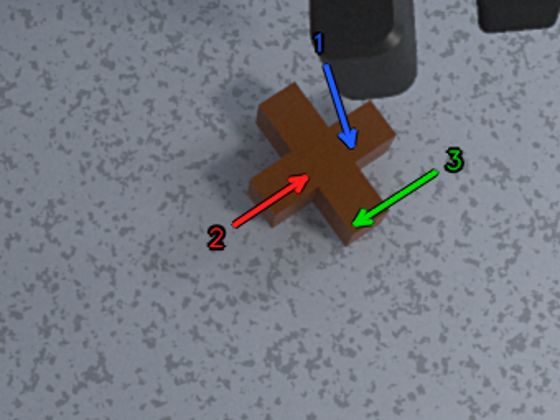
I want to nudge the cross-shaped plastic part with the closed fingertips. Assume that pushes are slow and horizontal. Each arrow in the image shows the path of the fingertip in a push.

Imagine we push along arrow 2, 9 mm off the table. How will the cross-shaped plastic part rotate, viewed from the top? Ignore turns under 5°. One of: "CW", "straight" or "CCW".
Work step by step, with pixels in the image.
The push goes from [234, 224] to [305, 178].
In the image, it goes mostly right.
The center of mass is at [320, 164]. Projected to the push's height, it's at [318, 168].
The push's line passes through the center of mass.
Pushing right, through the center of mass, slides it with almost no turn.
Answer: straight
